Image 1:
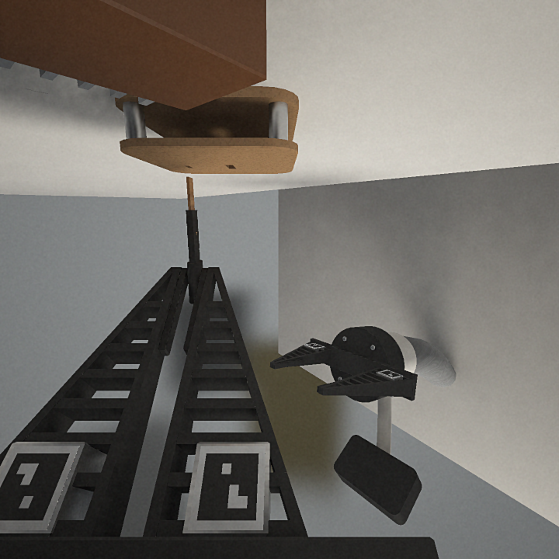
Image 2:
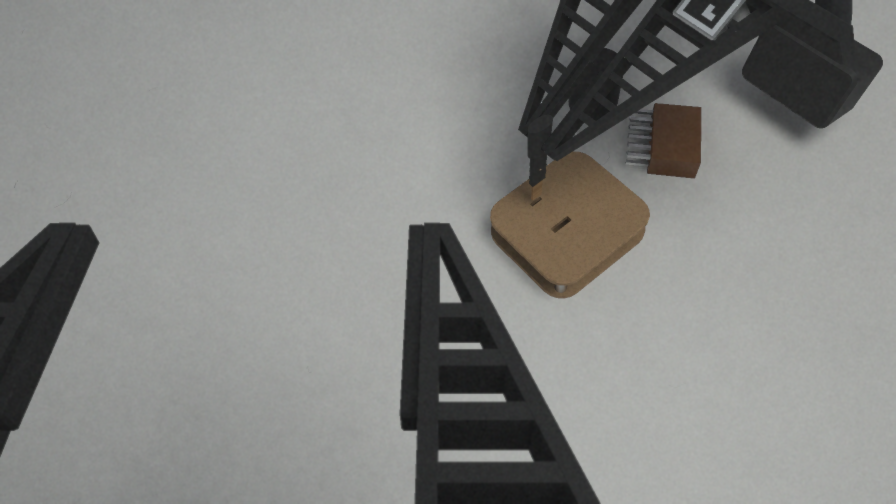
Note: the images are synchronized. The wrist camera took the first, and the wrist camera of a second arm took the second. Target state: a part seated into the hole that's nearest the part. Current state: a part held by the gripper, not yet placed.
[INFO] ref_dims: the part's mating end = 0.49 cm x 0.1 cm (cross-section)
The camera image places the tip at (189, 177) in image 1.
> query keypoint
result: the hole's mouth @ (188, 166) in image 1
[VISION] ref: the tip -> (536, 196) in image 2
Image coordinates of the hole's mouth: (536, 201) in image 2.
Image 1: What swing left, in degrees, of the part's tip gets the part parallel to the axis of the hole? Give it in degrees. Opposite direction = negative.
0

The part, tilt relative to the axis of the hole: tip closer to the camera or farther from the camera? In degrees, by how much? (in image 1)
0 deg

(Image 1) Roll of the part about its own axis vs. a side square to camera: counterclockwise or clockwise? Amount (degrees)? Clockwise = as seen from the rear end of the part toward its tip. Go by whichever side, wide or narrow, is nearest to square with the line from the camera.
Can't tell exactly from this view: somewhere between 0 deg and 33 deg counterclockwise. I'd look again from closer, or from another side.
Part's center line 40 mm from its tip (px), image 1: (196, 285)
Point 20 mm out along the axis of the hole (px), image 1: (192, 223)
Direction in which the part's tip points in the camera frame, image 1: [0.00, -0.97, -0.22]
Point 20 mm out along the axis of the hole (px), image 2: (537, 173)
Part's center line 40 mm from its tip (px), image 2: (539, 134)
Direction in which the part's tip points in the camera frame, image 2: [0.08, 0.50, 0.86]
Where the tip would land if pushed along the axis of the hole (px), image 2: (536, 201)
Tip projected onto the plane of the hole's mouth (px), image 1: (188, 166)
